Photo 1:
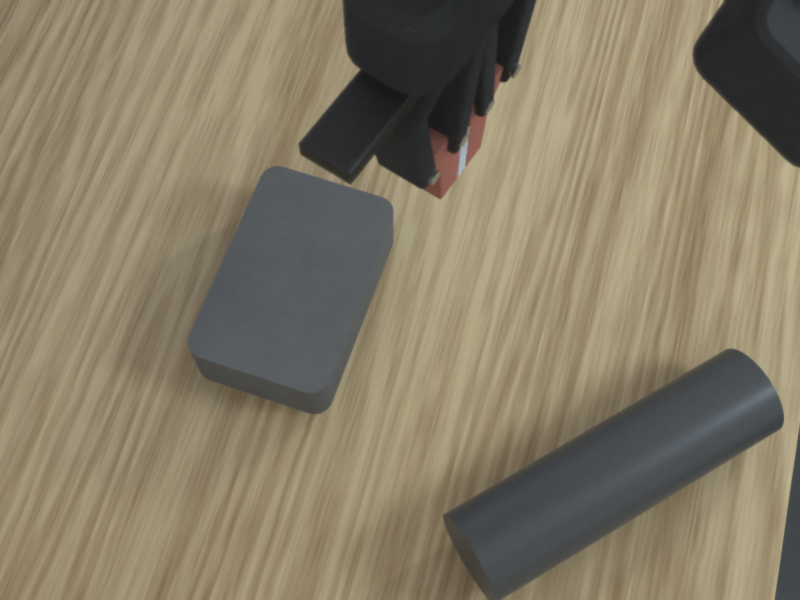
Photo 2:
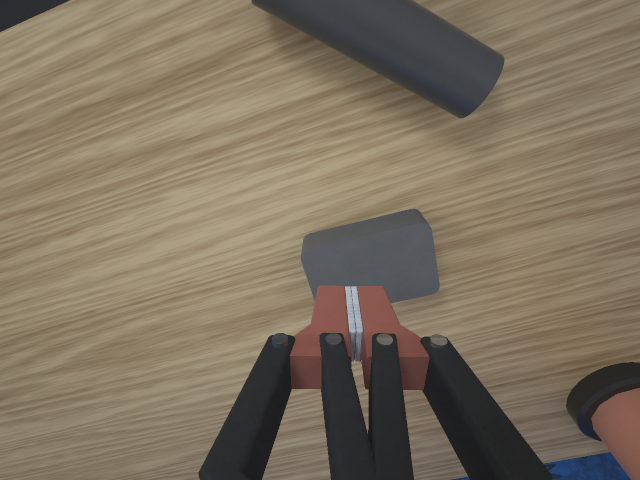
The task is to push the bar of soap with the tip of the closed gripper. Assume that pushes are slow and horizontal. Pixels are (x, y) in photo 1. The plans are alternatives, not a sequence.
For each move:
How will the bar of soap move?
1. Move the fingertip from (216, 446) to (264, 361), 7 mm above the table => It slides along with almost no turn.
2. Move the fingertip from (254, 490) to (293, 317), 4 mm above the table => It slides along with almost no turn.
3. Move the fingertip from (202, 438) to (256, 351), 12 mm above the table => It slides along with almost no turn.
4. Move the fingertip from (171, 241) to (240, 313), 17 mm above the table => It slides, and turns counterclockwise by about 15° (seen from above).
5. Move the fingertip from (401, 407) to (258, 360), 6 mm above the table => It slides, and turns clockwise by about 35° (seen from above).
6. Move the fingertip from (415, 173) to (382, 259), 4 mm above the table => It slides, and turns clockwise by about 15° (seen from above).
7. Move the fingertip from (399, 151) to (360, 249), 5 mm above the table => It slides, and turns clockwise by about 15° (seen from above).
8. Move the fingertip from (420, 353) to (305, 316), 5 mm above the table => It slides, and turns clockwise by about 15° (seen from above).
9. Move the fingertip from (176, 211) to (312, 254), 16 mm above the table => It slides, and turns clockwise by about 25° (seen from above).
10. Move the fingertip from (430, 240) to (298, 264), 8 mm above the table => It slides, and turns counterclockwise by about 20° (seen from above).
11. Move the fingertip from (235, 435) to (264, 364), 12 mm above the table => It slides along with almost no turn.
